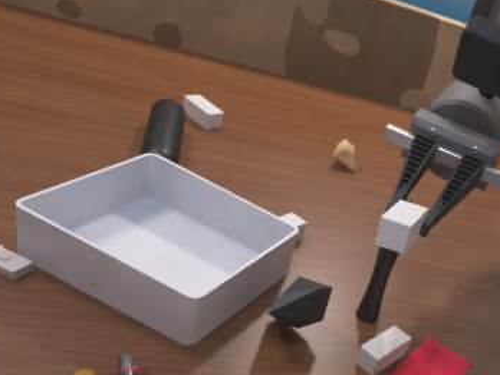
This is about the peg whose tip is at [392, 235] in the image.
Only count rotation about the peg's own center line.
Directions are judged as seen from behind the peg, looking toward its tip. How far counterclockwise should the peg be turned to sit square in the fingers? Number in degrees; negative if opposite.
5.5
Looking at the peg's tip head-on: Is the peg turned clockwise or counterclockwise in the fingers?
counterclockwise
